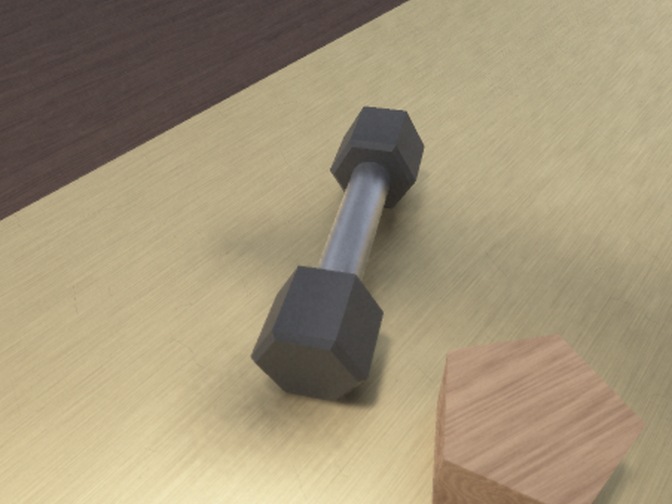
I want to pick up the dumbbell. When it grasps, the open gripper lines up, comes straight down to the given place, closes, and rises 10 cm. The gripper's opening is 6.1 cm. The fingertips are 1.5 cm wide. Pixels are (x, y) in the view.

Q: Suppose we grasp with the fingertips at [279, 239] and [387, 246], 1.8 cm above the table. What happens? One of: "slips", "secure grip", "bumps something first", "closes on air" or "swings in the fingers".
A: secure grip
